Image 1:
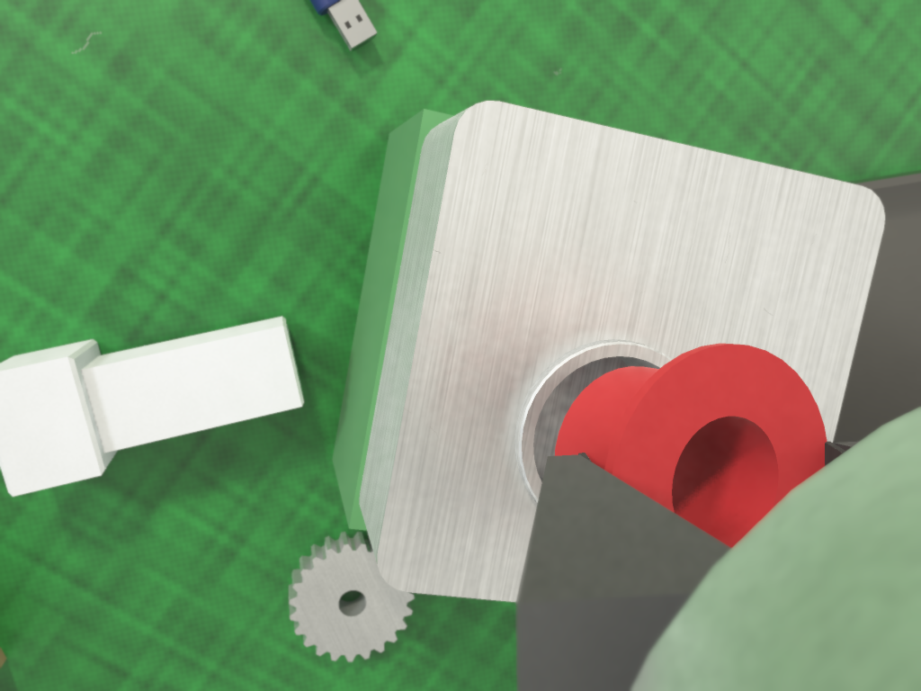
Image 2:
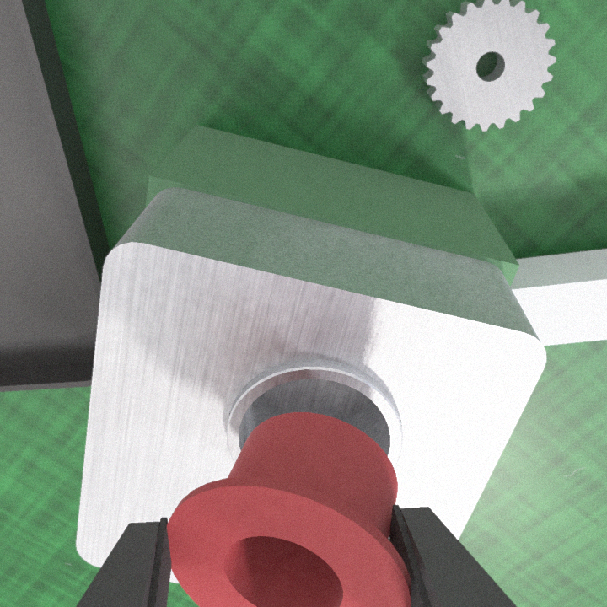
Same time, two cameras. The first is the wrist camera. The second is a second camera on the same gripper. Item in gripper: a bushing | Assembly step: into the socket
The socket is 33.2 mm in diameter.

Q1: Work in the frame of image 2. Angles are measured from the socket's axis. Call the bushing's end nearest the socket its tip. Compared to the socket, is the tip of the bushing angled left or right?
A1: Right.
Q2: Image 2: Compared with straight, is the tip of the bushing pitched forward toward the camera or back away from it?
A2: The tip is pitched forward toward the camera.
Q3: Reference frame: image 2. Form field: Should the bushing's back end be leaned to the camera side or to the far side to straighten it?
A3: The back end should be leaned 4° to the camera side.
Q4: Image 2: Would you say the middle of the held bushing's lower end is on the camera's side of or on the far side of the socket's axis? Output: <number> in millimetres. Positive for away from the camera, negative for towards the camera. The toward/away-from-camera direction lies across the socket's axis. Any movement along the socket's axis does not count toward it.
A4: 0.0
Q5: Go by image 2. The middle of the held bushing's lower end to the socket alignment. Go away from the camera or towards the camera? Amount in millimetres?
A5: 0.0 mm
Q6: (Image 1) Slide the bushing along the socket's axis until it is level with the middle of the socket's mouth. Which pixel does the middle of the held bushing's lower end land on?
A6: [609, 440]
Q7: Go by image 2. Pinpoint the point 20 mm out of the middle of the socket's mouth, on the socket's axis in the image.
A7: [311, 510]
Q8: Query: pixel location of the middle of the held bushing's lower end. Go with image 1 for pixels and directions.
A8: [630, 455]
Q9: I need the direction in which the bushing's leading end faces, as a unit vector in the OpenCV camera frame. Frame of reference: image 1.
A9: [-0.42, -0.07, 0.90]
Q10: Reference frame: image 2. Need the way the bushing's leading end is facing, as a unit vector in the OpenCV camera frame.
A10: [0.27, -0.50, 0.82]
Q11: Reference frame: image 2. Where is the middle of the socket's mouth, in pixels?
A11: [314, 441]
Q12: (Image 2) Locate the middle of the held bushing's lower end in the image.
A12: [318, 475]
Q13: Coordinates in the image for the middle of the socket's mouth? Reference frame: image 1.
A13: [615, 440]
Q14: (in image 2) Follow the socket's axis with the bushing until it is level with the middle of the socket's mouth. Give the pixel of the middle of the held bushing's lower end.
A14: [319, 442]
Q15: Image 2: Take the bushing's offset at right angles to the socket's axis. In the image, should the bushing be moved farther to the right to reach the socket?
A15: No
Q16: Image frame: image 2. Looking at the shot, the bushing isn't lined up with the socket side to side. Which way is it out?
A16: Right
